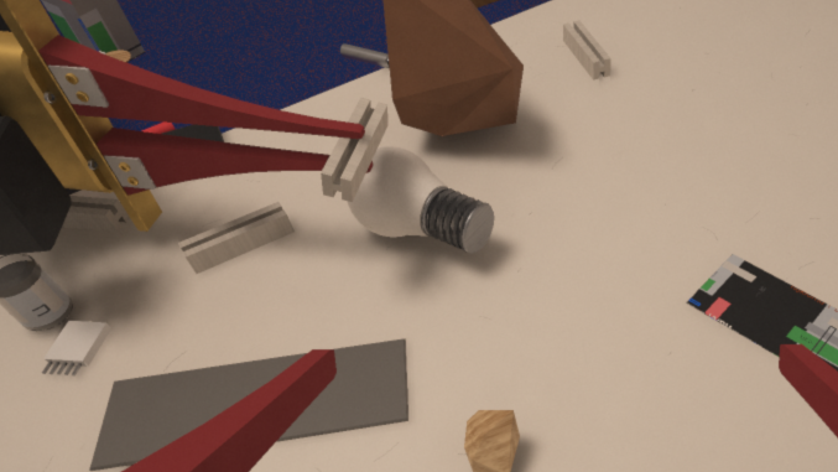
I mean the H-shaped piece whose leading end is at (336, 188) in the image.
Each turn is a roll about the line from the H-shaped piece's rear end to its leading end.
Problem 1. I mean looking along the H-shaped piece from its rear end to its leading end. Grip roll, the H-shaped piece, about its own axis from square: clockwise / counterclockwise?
counterclockwise
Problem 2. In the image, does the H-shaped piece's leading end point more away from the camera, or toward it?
toward
